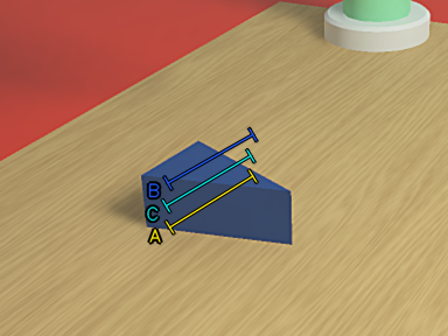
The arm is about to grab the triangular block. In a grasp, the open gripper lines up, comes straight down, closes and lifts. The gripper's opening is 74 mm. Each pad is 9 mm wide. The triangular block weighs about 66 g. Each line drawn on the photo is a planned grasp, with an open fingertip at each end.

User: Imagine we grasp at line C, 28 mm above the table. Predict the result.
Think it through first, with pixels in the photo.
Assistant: Open fingertips: [166, 205] and [250, 155]
Way in: clear.
The fingers overlap it by 6 mm from their tips.
Width at the pads: 36 mm
Once gripped, the pads press on it about 20° from head-on.
Weight: about 66 g
Center of mass: [210, 194], 2 mm horizontally from the middle of where it's gripped
The pads can hold that.
Answer: It's held firmly, and lifts cleanly.
